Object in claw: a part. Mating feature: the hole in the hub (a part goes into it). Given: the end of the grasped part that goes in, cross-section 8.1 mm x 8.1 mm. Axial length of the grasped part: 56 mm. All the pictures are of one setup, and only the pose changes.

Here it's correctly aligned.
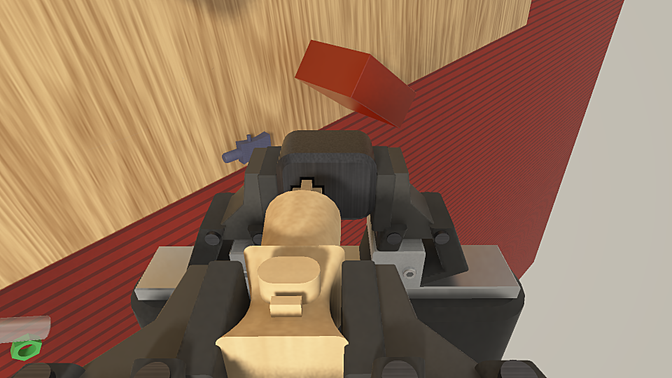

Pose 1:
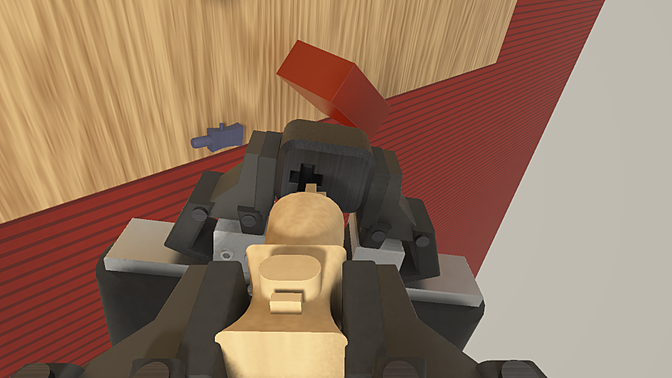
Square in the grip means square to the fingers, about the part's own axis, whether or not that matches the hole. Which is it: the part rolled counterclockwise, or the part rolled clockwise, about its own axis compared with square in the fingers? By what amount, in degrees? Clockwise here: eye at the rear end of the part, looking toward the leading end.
0 deg
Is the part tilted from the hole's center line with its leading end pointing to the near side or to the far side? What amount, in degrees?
1 deg to the far side
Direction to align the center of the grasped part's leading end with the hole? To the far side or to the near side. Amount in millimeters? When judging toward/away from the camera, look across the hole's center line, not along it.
3.1 mm to the near side
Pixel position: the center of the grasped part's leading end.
[311, 195]
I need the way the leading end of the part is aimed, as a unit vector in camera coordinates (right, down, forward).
[0.02, -0.49, 0.87]

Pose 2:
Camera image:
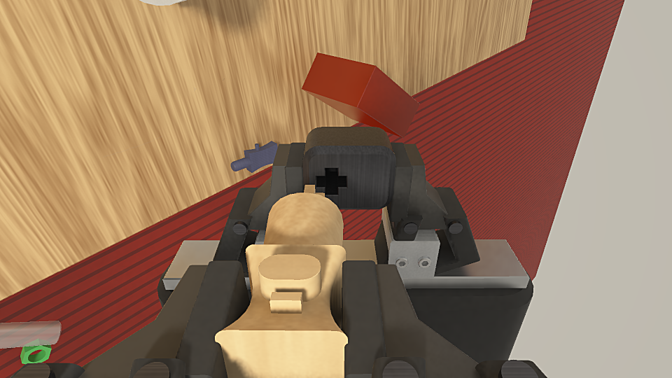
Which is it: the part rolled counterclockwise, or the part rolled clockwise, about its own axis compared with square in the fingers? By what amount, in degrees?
0 deg
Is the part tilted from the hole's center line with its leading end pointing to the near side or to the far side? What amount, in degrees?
0 deg
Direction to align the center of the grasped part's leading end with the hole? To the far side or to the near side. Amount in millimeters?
0.6 mm to the near side
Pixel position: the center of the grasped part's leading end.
[310, 196]
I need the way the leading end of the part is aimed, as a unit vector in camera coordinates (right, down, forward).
[0.01, -0.48, 0.88]

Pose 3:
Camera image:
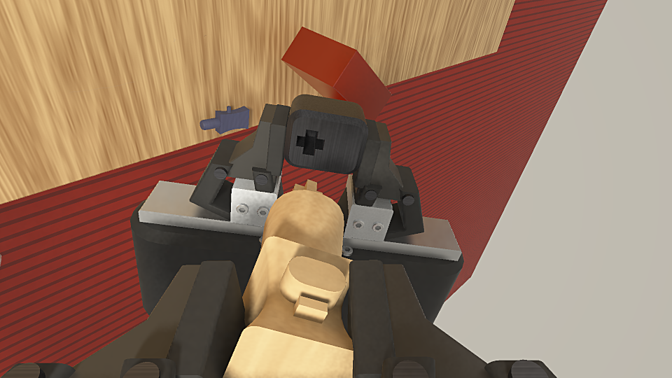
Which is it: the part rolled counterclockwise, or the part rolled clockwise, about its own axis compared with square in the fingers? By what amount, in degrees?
22 deg clockwise
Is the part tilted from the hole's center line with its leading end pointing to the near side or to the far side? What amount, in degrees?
1 deg to the far side
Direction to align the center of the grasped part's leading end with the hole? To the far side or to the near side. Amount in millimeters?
1.5 mm to the near side
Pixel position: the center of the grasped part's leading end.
[307, 191]
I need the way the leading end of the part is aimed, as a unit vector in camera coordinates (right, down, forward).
[-0.01, -0.51, 0.86]

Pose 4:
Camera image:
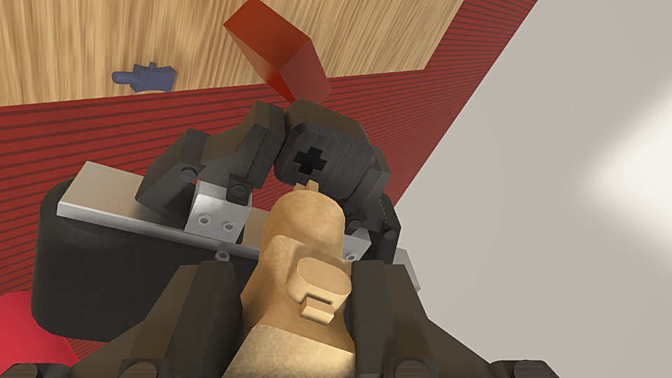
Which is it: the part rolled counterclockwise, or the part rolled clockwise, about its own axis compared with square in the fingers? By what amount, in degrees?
28 deg clockwise
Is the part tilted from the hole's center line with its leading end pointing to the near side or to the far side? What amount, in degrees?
6 deg to the far side
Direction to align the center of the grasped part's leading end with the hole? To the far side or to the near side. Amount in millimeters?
3.7 mm to the near side
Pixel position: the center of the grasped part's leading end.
[307, 191]
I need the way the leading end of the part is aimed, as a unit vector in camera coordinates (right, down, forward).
[-0.01, -0.51, 0.86]

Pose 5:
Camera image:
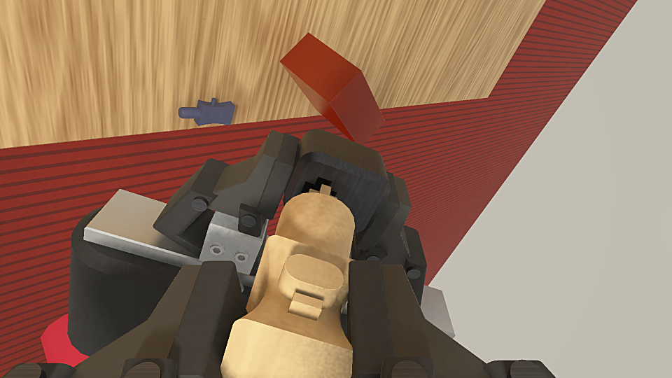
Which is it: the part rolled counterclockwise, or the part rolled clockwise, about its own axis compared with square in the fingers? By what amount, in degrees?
19 deg clockwise
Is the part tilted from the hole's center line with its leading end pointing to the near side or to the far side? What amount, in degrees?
2 deg to the far side
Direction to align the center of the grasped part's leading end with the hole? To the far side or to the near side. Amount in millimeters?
0.9 mm to the near side
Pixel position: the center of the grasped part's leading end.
[322, 196]
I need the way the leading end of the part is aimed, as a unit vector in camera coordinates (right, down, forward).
[0.08, -0.48, 0.87]

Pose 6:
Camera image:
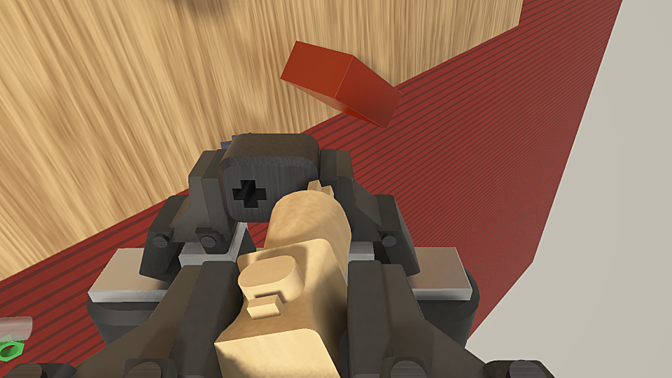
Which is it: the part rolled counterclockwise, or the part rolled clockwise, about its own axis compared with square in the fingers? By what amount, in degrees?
18 deg counterclockwise
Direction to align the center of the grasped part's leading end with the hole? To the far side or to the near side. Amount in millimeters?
5.7 mm to the far side
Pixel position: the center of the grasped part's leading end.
[318, 192]
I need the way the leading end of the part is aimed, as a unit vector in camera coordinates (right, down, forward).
[0.06, -0.51, 0.86]
